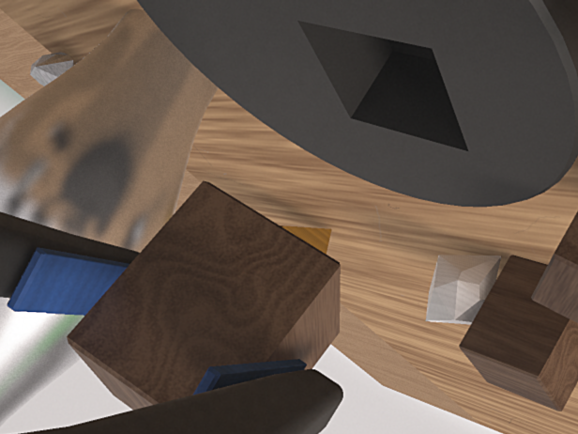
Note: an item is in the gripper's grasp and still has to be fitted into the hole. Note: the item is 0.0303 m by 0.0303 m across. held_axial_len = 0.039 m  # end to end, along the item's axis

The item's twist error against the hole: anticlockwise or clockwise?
The twist error is clockwise.
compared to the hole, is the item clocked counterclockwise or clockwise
clockwise
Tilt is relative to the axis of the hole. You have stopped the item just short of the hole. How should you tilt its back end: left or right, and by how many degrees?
Right, 6°
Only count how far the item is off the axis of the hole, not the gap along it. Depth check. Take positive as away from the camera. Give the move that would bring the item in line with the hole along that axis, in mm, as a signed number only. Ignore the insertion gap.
+6.1
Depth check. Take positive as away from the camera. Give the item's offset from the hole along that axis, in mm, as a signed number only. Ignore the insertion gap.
-6.1
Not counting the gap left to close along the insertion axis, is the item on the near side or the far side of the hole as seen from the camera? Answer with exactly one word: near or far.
near
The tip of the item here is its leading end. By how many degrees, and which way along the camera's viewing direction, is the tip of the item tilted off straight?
7° away from the camera
